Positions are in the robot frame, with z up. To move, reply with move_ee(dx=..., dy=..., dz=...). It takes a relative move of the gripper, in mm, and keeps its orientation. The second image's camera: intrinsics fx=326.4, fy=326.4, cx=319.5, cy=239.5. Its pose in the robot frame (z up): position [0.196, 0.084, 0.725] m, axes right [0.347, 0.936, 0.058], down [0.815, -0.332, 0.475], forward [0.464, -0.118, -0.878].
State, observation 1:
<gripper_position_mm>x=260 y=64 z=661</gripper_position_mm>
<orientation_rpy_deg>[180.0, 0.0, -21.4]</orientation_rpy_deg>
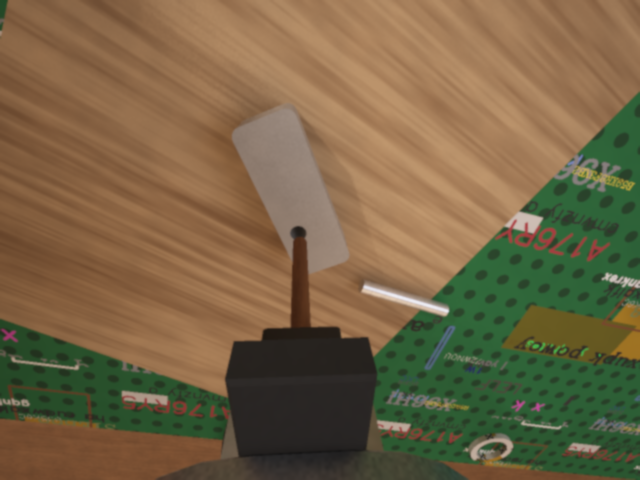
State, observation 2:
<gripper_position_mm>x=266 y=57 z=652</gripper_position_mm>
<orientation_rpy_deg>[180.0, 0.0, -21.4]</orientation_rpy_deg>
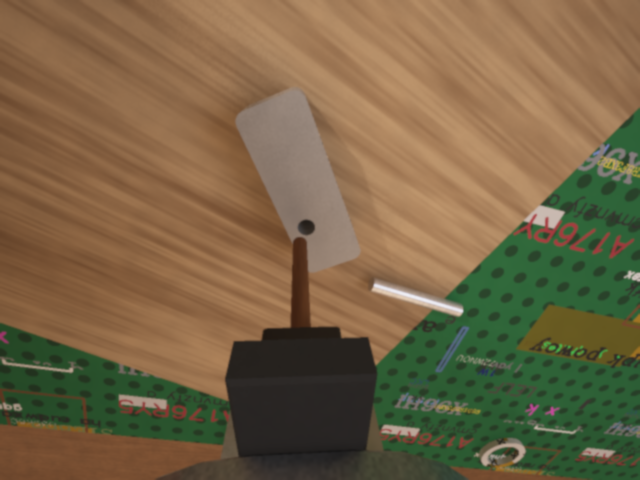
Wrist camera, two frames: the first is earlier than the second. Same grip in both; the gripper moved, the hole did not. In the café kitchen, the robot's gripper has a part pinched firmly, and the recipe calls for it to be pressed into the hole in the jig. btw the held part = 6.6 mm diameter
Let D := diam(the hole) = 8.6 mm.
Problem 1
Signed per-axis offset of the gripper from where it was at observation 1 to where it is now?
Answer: x=6 y=-7 z=-9

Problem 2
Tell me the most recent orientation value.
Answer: [180.0, 0.0, -21.4]

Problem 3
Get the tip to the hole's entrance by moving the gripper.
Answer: move_ee(dx=-2, dy=4, dz=-8)
